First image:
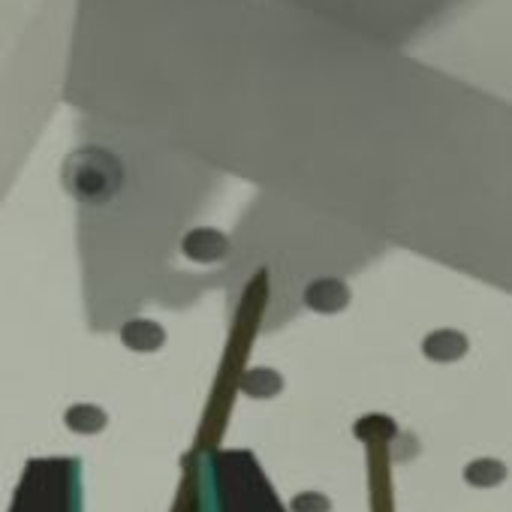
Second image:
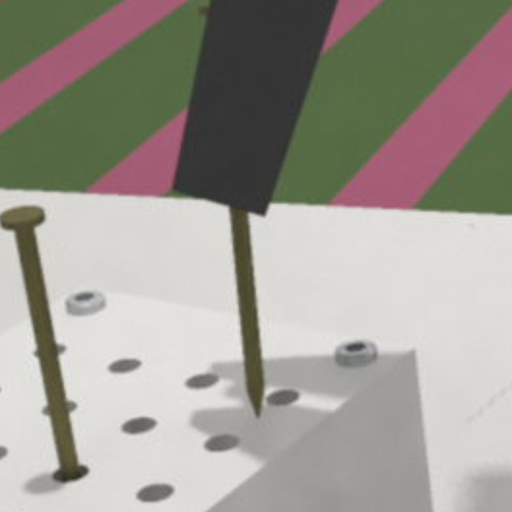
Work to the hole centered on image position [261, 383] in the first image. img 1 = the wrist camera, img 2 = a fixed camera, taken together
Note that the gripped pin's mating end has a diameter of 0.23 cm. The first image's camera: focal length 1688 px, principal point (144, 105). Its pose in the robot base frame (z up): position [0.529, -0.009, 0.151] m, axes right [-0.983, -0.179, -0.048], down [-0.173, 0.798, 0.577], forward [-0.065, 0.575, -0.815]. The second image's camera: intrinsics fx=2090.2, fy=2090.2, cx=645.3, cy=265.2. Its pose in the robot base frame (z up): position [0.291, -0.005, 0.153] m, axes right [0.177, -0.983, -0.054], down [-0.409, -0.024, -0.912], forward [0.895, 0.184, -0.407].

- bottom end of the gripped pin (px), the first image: (264, 266)
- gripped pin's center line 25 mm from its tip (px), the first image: (198, 467)
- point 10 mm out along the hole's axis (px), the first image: (262, 461)
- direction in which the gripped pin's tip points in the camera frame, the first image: [0.26, -0.56, 0.79]
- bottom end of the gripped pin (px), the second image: (258, 417)
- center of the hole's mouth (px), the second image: (138, 425)
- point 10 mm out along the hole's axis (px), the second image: (126, 353)
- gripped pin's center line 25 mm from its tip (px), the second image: (239, 218)
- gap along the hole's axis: 0 mm
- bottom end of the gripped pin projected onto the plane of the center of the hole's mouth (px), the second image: (258, 418)
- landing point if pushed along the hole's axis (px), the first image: (264, 265)
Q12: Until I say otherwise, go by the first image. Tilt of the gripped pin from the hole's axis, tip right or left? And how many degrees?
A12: right, 13 degrees
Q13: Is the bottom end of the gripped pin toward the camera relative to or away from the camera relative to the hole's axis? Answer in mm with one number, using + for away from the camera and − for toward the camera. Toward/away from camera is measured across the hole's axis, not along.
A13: -15
